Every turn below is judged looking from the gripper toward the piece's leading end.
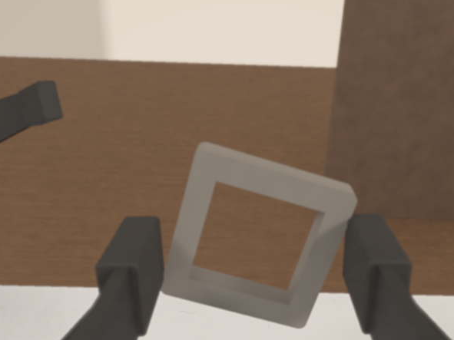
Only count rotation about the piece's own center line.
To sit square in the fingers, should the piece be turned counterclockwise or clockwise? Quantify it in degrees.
Counterclockwise, 17°
